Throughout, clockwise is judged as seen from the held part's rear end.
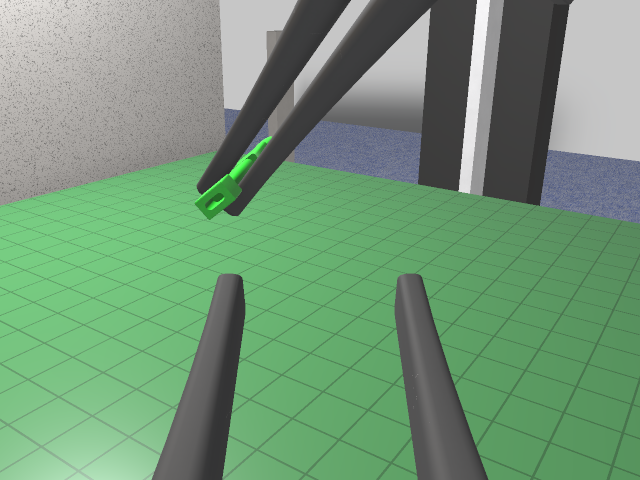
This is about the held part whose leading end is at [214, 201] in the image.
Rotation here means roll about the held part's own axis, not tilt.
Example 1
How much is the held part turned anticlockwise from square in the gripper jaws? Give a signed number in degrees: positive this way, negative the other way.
14
